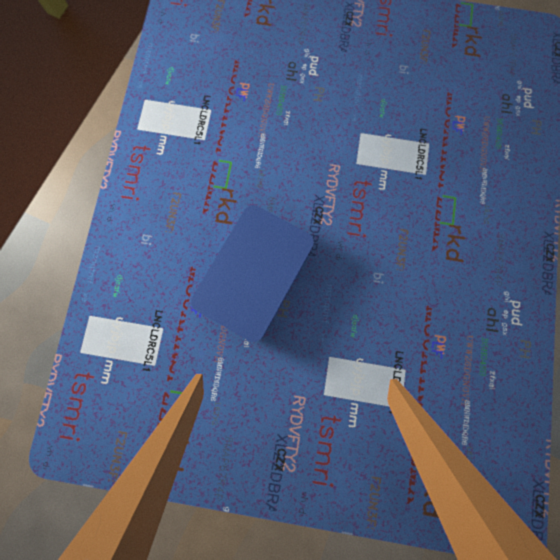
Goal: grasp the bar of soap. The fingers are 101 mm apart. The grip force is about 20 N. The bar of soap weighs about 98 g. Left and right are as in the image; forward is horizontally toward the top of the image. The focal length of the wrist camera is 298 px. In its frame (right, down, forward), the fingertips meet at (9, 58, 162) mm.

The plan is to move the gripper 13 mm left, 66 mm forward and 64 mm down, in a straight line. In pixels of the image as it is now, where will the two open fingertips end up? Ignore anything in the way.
(210, 280) and (337, 284)

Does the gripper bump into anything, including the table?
Yes.

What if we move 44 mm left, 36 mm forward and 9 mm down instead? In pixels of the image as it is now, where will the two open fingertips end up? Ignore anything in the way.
(135, 318) and (305, 322)

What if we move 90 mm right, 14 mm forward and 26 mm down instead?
(354, 353) and (512, 357)

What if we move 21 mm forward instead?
(204, 344) and (386, 349)

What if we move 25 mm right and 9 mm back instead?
(249, 401) and (435, 406)

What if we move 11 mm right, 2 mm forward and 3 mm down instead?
(224, 378) and (406, 383)

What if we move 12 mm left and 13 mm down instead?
(189, 379) and (360, 384)

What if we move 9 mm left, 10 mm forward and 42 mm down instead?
(206, 355) and (353, 359)
